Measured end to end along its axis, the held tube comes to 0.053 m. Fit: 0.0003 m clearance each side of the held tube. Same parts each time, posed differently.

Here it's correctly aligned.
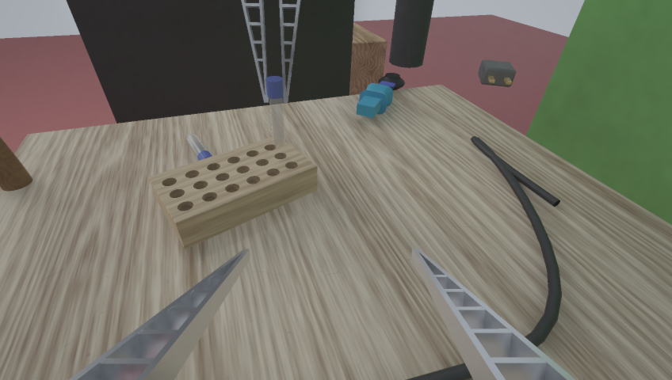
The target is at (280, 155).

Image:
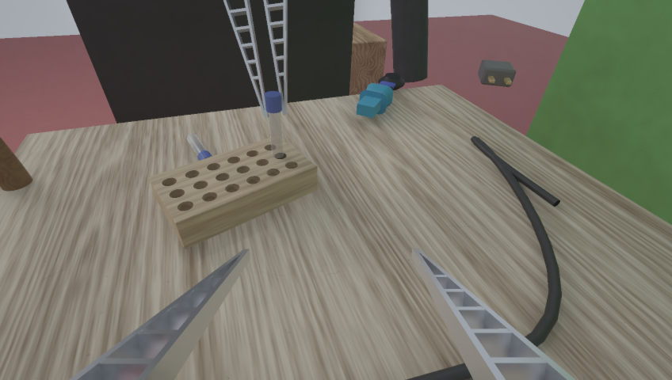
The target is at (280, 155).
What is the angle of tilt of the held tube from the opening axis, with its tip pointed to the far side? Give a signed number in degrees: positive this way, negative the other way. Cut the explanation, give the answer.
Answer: 0
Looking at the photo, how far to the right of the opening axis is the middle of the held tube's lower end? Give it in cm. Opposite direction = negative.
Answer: -0.19

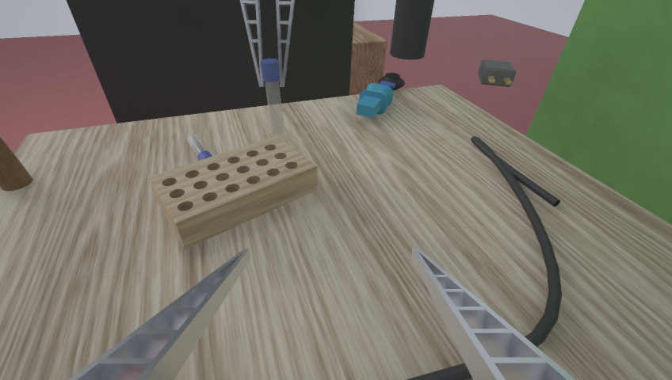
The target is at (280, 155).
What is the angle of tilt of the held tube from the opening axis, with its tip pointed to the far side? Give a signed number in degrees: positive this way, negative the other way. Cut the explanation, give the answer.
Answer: 0
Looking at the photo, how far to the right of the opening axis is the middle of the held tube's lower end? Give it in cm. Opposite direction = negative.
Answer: -0.04
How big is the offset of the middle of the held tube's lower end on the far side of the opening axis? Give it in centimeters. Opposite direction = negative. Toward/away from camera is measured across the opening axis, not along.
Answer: -0.49

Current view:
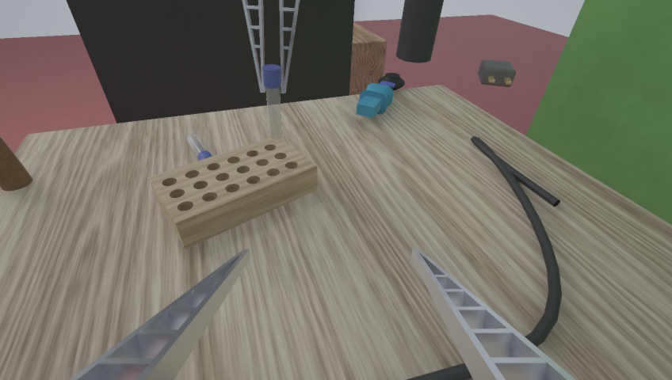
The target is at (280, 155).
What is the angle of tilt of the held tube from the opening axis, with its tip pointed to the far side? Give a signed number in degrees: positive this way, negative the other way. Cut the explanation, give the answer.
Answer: 1
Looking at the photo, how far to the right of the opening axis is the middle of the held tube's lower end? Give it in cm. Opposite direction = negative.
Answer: -0.22
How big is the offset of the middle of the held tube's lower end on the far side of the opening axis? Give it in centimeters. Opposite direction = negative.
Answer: -0.81

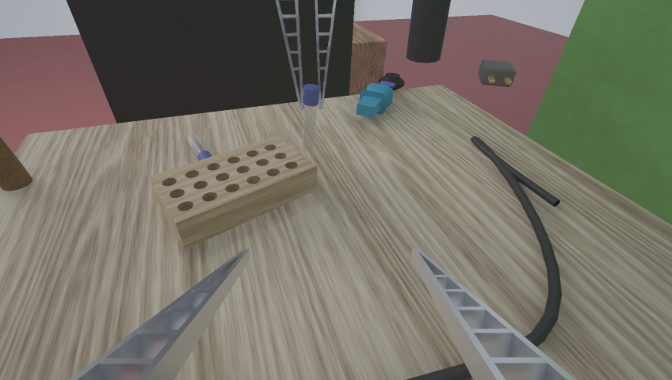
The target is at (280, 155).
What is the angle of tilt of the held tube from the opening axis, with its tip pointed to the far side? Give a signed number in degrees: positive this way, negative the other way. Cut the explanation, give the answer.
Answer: 1
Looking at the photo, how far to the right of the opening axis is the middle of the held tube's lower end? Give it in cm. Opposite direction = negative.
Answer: 2.26
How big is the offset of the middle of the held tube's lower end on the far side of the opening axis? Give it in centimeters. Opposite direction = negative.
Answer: 0.12

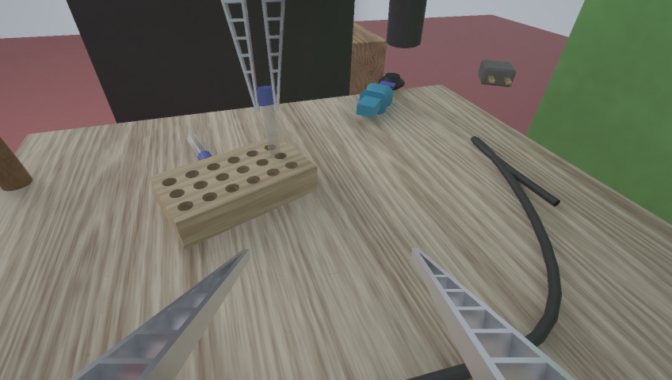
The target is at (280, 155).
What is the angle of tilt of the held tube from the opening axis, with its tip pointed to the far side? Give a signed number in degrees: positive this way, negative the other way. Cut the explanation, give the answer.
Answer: -11
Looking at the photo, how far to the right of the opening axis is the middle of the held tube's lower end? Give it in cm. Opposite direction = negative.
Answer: -0.42
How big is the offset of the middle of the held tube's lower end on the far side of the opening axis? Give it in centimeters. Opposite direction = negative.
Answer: 0.24

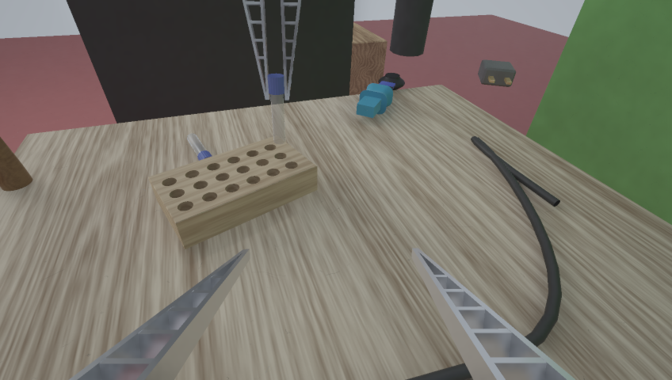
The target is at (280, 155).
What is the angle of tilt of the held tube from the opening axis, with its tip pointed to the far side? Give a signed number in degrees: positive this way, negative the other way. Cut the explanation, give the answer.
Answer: -5
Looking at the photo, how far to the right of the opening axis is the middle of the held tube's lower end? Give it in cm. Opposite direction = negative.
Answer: 0.03
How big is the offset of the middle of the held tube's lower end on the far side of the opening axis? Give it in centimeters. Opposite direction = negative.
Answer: 0.23

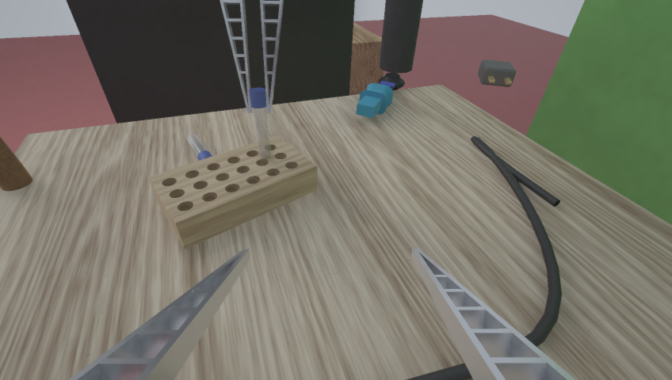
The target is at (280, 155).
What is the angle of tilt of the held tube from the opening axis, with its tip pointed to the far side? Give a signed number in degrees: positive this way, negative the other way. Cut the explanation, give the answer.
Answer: -8
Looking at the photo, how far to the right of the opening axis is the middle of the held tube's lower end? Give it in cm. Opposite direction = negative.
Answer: -1.21
